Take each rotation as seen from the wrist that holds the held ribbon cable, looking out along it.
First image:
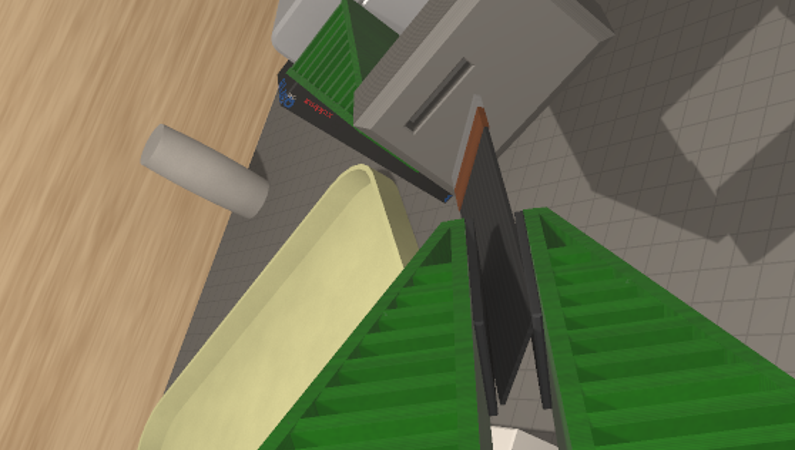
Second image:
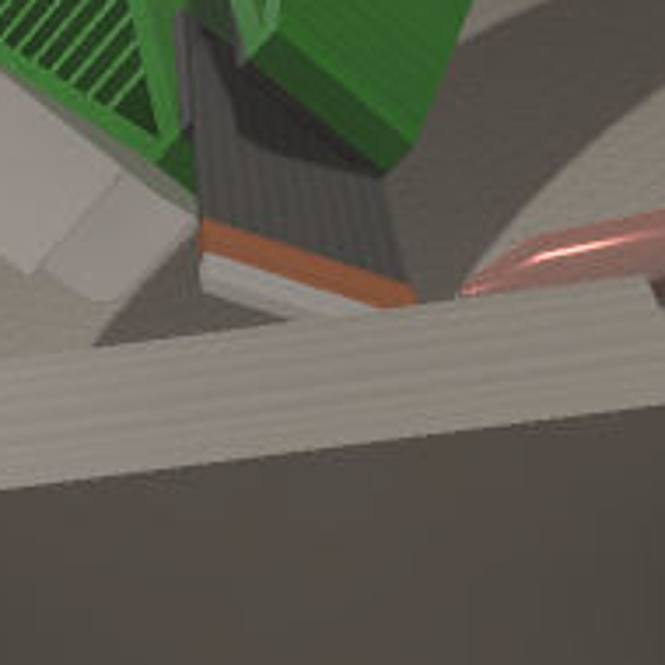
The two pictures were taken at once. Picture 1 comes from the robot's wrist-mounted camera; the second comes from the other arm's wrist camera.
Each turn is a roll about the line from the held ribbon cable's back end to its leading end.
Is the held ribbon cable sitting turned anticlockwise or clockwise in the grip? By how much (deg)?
Clockwise, 21.4 degrees
